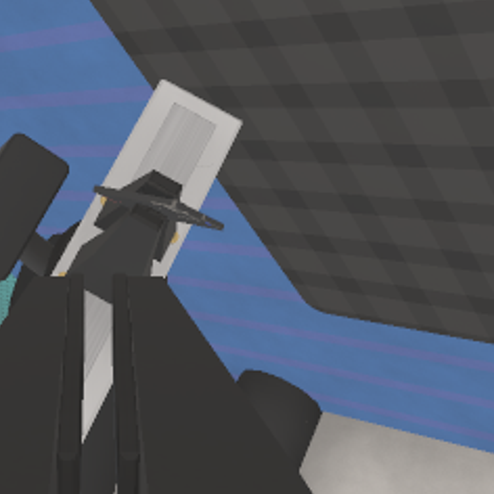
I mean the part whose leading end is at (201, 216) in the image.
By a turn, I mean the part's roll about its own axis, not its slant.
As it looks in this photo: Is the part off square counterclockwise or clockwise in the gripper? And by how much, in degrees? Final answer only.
Counterclockwise, 16°

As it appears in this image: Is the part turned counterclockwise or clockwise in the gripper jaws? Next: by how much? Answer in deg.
Counterclockwise, 16°

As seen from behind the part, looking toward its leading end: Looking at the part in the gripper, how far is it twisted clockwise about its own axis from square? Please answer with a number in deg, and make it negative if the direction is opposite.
16
